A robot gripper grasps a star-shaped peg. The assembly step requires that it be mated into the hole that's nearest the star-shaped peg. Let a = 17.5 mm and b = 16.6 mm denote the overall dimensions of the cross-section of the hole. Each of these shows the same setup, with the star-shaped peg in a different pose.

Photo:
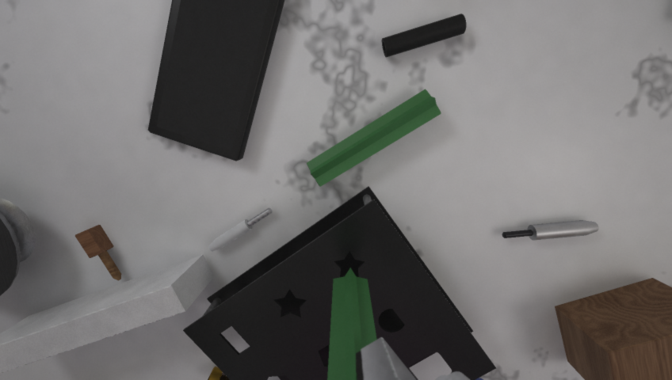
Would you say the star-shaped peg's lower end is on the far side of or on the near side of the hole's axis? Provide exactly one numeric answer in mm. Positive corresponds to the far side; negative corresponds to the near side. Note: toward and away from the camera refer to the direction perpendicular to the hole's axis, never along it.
0

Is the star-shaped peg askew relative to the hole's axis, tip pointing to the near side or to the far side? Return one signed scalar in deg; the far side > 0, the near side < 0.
0

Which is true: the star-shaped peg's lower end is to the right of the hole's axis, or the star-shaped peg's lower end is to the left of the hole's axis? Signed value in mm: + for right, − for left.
0

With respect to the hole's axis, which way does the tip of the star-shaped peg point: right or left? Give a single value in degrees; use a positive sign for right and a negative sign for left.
0

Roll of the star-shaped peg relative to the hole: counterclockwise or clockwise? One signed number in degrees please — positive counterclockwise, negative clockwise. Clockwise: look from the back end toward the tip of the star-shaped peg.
0
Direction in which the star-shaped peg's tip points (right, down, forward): [0.02, -0.23, 0.97]

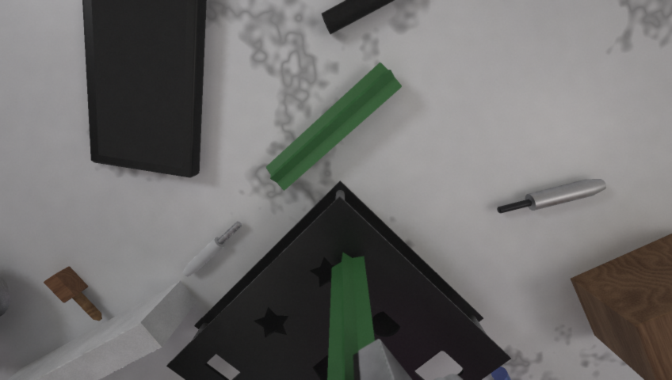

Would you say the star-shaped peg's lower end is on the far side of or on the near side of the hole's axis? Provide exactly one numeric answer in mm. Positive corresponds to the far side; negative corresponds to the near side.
-6

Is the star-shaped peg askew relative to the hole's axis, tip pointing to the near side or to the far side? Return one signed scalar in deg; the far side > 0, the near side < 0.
-7

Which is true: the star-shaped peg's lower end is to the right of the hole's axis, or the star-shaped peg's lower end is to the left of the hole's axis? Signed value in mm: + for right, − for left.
11

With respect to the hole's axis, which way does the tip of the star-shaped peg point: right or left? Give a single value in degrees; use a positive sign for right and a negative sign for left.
-1

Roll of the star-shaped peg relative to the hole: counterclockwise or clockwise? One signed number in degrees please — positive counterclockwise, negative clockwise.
14
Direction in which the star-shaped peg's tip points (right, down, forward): [0.01, -0.38, 0.93]
